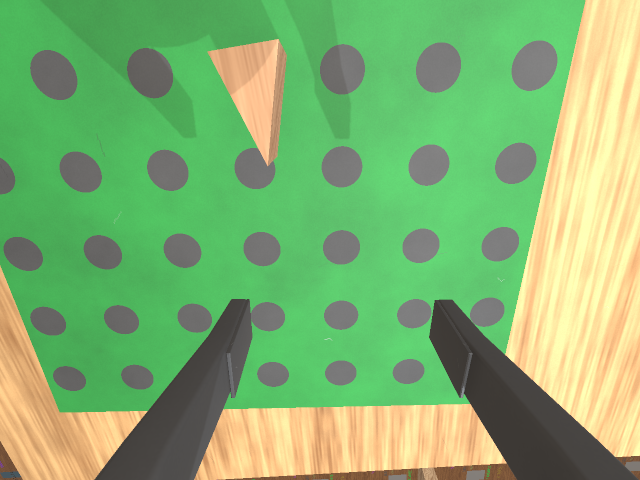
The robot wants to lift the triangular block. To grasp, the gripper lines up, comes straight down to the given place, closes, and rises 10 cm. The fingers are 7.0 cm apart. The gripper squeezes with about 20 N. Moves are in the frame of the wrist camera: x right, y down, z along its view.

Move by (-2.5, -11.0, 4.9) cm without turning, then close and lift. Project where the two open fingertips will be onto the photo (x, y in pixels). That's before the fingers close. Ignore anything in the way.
(223, 91) and (353, 92)

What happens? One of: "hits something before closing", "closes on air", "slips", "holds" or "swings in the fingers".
holds
